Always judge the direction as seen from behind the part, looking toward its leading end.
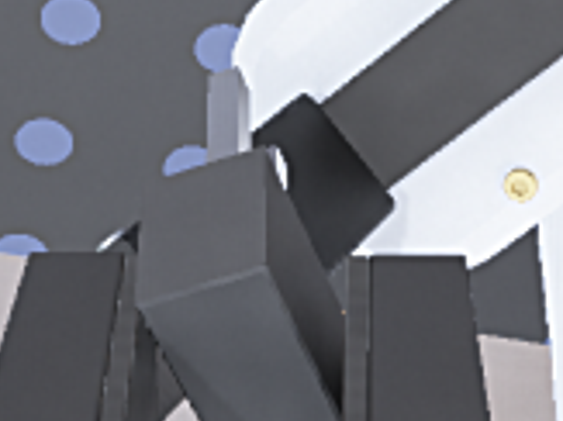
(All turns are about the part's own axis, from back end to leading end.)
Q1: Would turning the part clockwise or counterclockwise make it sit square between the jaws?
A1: clockwise
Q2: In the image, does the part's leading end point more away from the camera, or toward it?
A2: away
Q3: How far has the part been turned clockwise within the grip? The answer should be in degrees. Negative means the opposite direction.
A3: -19
